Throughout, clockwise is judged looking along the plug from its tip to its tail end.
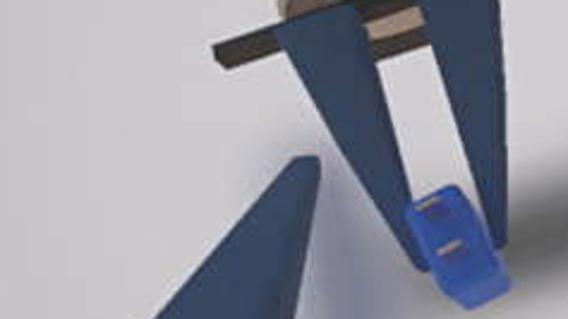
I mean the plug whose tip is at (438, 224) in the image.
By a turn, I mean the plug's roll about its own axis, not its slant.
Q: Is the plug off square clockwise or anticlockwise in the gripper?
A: anticlockwise

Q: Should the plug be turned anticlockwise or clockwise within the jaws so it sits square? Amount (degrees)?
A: 10 degrees clockwise
